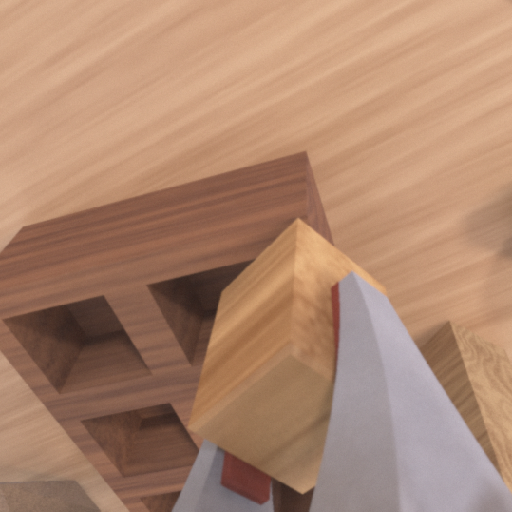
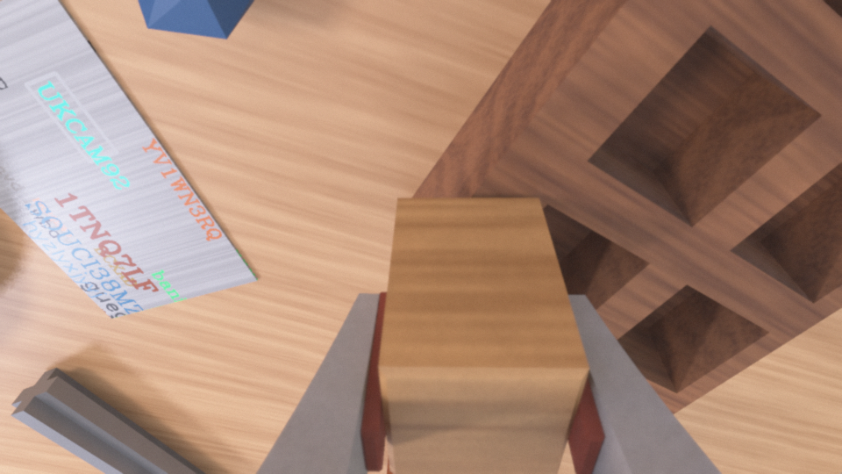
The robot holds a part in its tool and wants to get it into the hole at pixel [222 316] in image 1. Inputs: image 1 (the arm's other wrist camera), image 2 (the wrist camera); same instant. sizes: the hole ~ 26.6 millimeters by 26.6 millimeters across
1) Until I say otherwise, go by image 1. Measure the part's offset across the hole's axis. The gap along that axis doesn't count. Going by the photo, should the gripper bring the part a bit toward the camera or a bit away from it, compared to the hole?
A bit away from the camera, 11.2 mm.
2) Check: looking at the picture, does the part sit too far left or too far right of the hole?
Too far right
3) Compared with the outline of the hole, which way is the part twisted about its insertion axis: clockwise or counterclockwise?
It's twisted counterclockwise.
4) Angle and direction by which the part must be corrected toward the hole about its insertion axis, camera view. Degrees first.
32° clockwise
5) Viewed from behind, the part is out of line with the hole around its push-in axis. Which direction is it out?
Counterclockwise
